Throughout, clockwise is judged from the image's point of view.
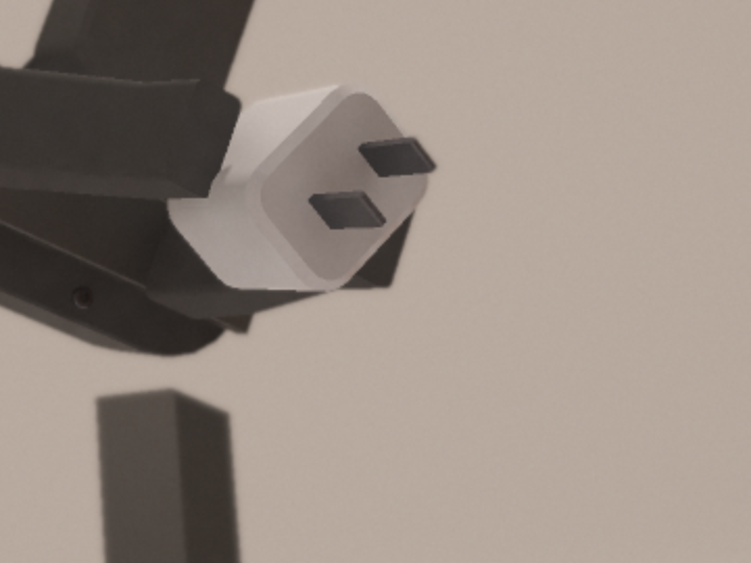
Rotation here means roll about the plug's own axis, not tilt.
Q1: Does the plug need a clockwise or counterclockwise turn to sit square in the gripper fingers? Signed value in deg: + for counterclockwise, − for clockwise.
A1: 25
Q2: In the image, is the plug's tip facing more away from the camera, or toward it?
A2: toward
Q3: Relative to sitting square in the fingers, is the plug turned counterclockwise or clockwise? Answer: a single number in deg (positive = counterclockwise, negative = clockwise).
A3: -25
